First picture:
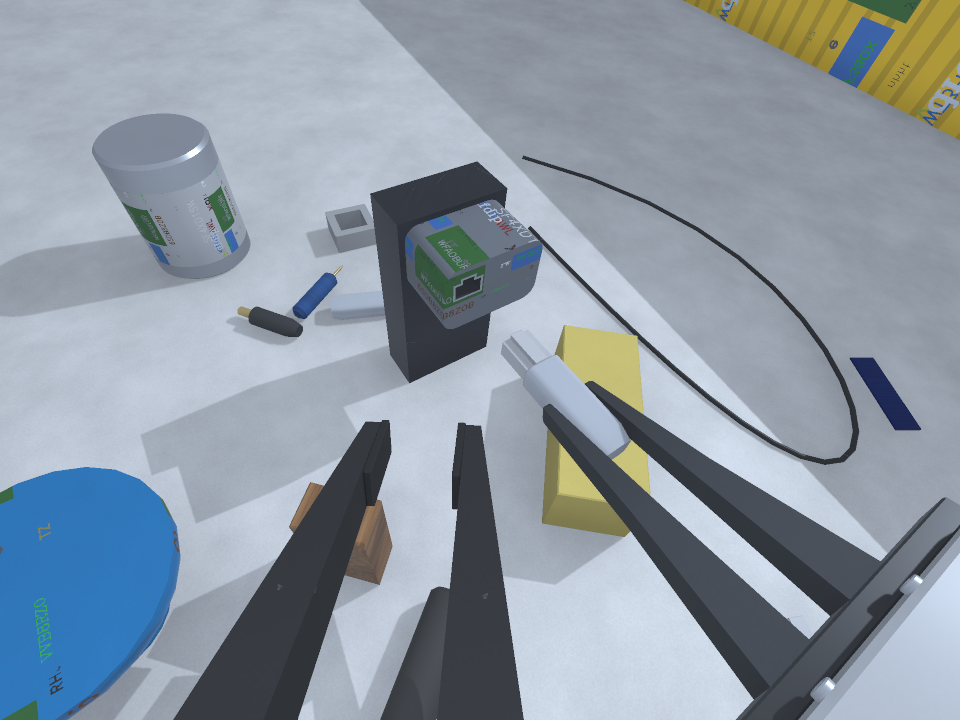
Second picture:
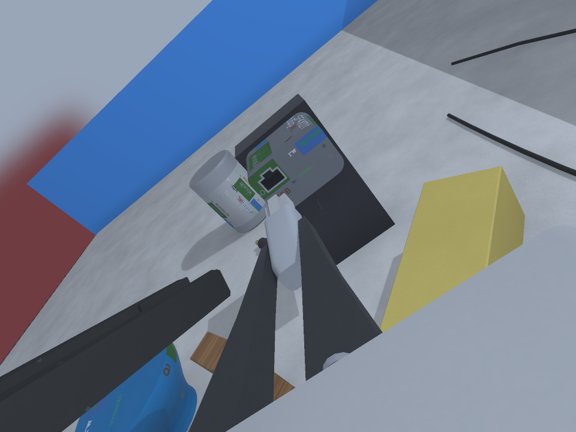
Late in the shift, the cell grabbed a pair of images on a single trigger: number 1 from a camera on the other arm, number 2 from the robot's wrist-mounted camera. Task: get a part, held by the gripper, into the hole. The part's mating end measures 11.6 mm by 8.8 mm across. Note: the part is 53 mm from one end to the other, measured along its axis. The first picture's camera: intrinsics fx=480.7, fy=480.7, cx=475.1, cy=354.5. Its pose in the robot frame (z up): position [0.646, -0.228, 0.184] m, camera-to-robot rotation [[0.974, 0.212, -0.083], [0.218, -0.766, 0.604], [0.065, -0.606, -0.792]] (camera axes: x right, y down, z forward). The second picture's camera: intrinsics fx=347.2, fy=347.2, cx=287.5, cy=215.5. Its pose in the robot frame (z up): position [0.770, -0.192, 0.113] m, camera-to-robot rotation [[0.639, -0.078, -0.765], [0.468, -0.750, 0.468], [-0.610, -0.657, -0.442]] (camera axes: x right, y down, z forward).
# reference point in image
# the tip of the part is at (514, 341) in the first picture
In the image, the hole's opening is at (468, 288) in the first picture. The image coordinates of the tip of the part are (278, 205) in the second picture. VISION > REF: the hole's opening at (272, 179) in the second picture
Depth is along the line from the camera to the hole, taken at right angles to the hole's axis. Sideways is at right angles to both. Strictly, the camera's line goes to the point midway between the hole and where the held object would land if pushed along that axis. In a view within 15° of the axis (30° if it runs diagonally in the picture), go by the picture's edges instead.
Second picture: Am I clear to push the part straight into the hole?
Yes. It's lined up and straight, so push it straight in.
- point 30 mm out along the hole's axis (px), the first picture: (512, 339)
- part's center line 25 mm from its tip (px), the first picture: (557, 390)
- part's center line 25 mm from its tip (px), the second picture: (286, 232)
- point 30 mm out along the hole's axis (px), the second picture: (278, 203)
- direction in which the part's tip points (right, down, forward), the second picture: [-0.14, -0.46, 0.88]
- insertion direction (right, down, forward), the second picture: [-0.13, -0.47, 0.88]
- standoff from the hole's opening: 31.3 mm
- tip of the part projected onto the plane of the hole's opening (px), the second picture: (272, 179)
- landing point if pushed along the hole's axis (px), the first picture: (468, 288)
